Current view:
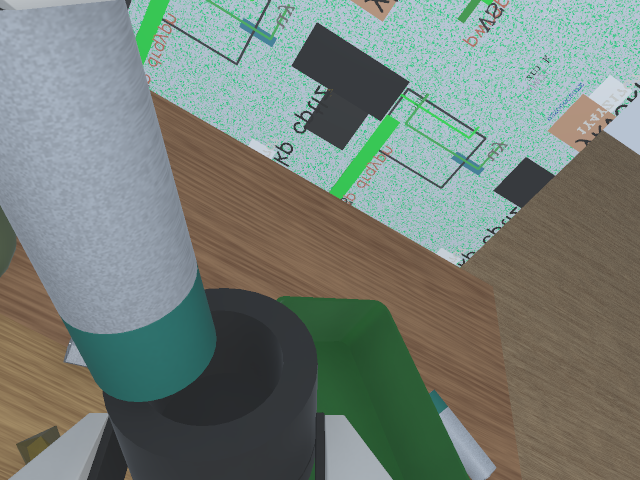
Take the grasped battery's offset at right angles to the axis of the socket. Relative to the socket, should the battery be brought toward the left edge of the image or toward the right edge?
It should be brought toward the right edge.
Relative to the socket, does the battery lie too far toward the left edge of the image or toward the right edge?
It lies too far toward the left edge.
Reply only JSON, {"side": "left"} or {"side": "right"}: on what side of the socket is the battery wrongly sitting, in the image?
{"side": "left"}
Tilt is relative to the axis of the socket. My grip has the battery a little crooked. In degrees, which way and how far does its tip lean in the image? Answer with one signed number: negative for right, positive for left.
-5°
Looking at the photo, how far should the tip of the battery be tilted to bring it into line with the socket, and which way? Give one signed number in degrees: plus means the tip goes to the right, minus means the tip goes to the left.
-5°
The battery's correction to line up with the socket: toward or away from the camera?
Toward
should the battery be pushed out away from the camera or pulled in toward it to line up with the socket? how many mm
pulled in toward the camera, 3.2 mm
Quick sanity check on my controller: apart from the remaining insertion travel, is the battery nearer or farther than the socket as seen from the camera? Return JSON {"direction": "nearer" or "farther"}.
{"direction": "farther"}
